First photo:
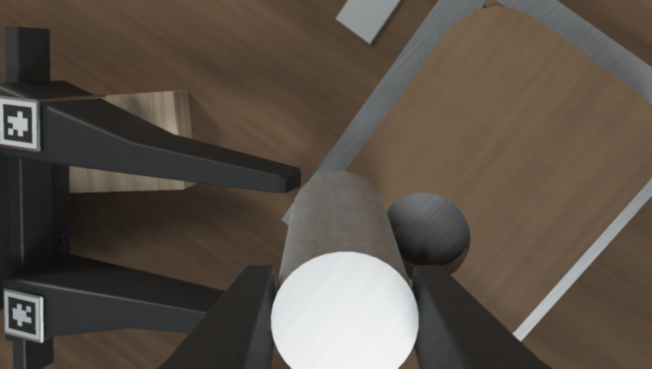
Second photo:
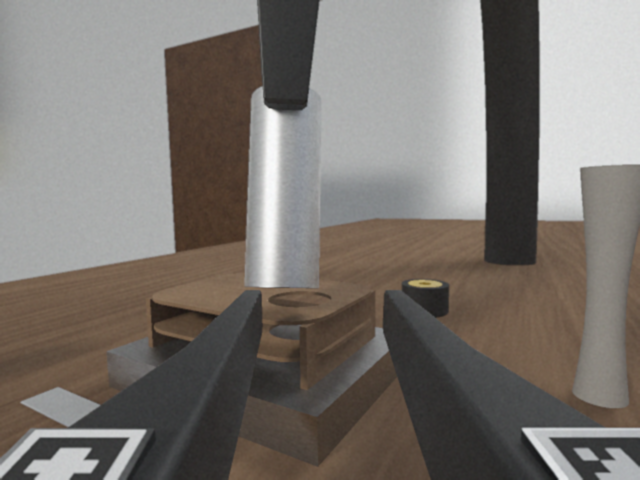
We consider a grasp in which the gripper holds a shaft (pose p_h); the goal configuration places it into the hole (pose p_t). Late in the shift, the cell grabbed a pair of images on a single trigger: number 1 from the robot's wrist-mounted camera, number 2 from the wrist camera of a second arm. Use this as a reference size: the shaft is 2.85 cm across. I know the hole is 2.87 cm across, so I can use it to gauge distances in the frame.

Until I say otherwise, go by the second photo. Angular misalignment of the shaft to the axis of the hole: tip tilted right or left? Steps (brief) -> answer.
Tip at (281, 287)
50 mm back along its center line: (285, 162)
If it were straight, that would be at (278, 155)
The difference has a component of 6.2 px right
At about 2.59 px/mm, that's 6.2 / 2.59 = 2.4 mm
Its rear end leans asin(2.4 / 50) = 3° that way, so its tip points left
So: left

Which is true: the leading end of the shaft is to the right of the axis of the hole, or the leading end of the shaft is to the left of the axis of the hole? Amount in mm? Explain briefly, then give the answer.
Tip at (281, 287), hole at (299, 298)
Gap along the axis ≈ 11.0 mm
Pushed straight in, it lands at (282, 315)
Its miss has a component of 17.5 px left
Scale that way ≈ 2.38 px/mm
Offset = 17.5 / 2.38 = 7.4 mm
So: 7.4 mm left

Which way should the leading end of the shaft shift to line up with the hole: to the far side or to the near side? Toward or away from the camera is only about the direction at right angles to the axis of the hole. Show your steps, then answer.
The second photo: tip at (281, 287), hole at (299, 298)
The first photo: tip at (338, 216), hole at (423, 237)
Let g be the gap along the axis, d the offset away from the second photo's camera, and s the offset to the right in the second photo
s ≈ -7.3 mm
In the second photo it looks 4.4 mm out along the axis: 0.97 g + 0.25 d + 0.01 s = 4.4
In the first photo it looks -26.1 mm across the axis (right is positive): 0.95 d + 0.31 s = -26.1
Solving: g = 11.1 mm, d = -25.1 mm
So: far side

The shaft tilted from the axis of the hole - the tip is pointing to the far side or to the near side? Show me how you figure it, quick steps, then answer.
If it were straight, the shaft would be seen about 77° from end-on
It's seen about 91° from end-on
Its rear end leans 91 - 77 = 14° to the far side, so its tip points to the near side
So: near side

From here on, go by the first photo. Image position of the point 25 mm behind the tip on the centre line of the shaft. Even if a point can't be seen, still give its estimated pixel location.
(339, 241)

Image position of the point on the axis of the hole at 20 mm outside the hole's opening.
(416, 254)

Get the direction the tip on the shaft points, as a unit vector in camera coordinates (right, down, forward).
[0.00, -0.22, 0.98]

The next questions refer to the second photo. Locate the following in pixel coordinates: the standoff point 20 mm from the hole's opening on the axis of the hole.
(298, 254)

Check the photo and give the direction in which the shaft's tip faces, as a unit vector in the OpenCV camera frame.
[-0.02, 0.99, -0.13]

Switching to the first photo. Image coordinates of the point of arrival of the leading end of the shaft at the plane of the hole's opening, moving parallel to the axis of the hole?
(345, 209)
